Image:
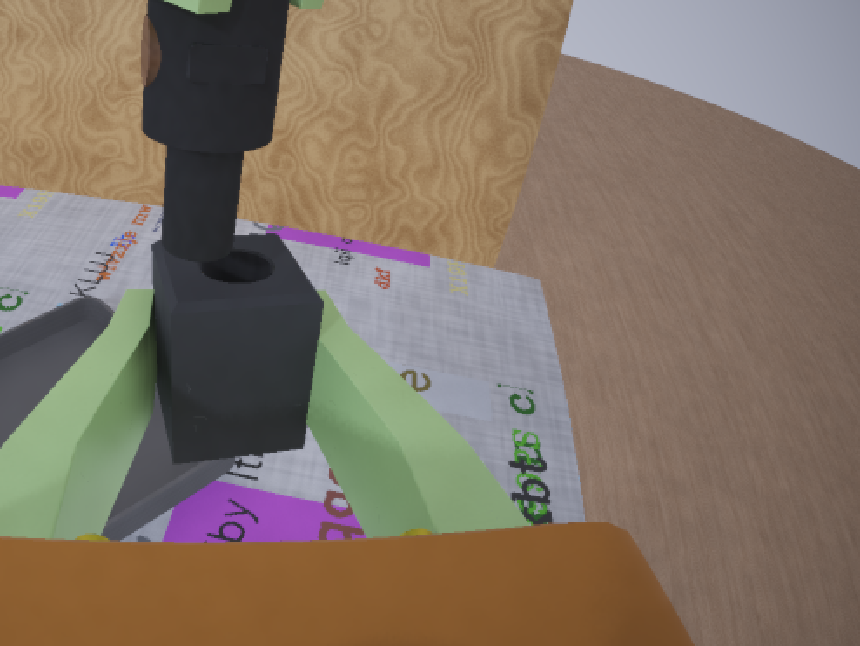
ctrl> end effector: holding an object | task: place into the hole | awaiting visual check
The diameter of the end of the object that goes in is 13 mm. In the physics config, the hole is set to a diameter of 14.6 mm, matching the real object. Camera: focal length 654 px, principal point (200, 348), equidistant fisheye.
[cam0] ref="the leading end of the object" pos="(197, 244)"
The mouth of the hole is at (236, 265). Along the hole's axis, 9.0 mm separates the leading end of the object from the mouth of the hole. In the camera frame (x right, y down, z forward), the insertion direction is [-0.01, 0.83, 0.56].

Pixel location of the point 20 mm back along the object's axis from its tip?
(206, 140)

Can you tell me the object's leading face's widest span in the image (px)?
68

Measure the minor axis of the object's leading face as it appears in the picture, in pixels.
32

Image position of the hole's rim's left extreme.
(199, 263)

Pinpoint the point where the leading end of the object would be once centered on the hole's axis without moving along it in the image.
(238, 224)

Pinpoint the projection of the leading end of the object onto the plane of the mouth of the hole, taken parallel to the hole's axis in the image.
(196, 288)

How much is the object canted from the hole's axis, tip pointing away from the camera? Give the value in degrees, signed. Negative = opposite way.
+4

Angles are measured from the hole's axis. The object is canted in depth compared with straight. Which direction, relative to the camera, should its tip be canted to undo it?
Toward the camera

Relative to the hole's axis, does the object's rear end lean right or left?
Right

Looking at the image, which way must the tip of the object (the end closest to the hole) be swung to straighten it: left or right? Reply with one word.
right

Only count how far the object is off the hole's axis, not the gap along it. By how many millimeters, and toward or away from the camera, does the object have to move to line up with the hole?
10 mm away from the camera.

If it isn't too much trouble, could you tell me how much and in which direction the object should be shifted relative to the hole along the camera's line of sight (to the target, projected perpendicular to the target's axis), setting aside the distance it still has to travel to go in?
10 mm away from the camera

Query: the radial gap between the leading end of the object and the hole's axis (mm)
13
